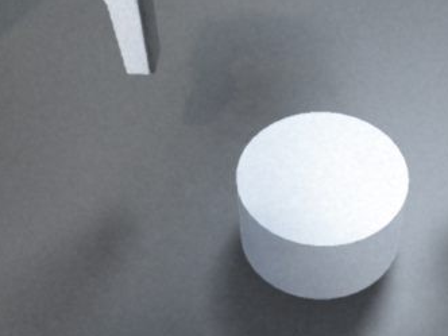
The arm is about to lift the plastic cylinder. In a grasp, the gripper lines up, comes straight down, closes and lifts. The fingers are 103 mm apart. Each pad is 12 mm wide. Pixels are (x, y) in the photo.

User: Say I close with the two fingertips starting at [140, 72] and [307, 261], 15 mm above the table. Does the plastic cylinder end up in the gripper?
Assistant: No.
